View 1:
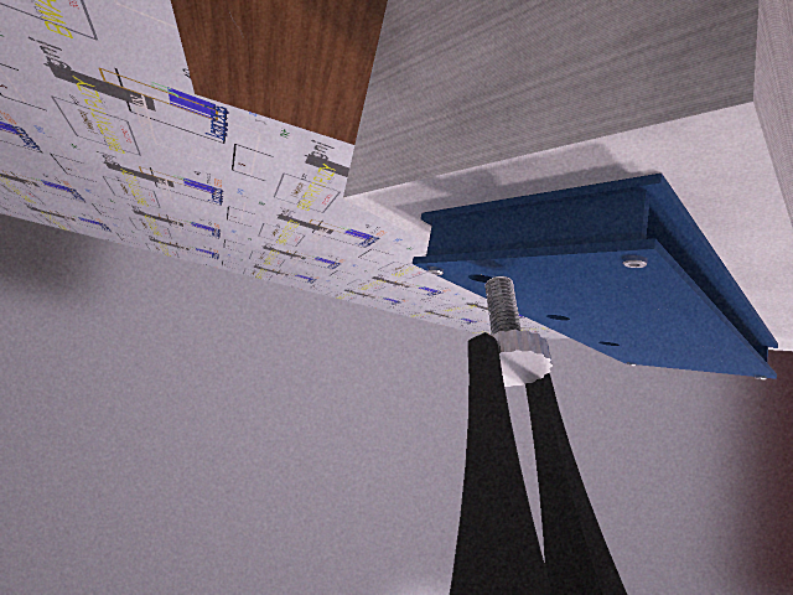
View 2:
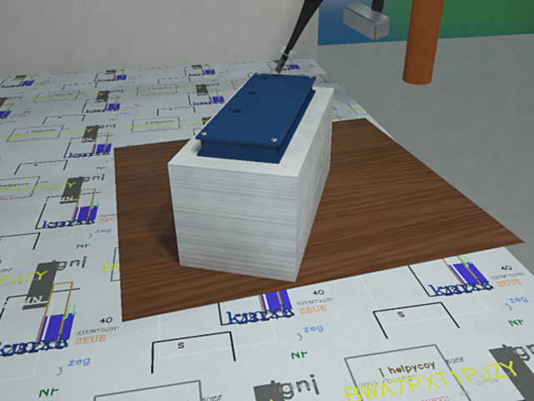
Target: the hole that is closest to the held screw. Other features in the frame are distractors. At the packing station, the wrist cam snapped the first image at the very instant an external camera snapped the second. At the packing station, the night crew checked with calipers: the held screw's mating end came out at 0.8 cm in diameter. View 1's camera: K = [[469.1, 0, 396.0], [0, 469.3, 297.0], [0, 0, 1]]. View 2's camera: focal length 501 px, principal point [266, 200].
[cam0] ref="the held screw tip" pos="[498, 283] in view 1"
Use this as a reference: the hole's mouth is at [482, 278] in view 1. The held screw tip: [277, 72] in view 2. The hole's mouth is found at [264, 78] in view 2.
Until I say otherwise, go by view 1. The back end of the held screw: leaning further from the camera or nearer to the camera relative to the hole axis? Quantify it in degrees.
nearer, 24.6 degrees

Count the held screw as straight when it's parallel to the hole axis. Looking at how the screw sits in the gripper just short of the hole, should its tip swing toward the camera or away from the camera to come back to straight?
Its tip should swing 24.6° toward the camera.

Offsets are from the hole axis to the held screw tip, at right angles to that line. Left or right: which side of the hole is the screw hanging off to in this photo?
right

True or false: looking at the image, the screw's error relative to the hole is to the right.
True

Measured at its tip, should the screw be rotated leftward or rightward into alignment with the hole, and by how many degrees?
Rightward, 13.5°

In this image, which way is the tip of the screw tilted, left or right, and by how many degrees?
Left, 13.5 degrees

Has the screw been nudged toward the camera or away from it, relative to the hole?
Toward it

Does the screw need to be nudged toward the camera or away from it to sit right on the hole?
Away from it
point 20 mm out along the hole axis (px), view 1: [472, 341]
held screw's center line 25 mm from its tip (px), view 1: [511, 362]
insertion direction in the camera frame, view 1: [0.19, -0.97, 0.18]
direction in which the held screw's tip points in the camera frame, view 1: [0.00, -0.80, 0.59]
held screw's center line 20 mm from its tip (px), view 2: [285, 55]
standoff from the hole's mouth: 4.5 mm
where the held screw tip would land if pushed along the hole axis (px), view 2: [277, 76]
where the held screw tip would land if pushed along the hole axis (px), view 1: [501, 268]

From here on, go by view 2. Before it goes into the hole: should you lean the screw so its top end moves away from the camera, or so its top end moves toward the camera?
toward

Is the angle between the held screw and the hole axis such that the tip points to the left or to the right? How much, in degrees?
left, 27.3 degrees

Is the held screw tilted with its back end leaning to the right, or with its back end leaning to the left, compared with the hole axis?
right
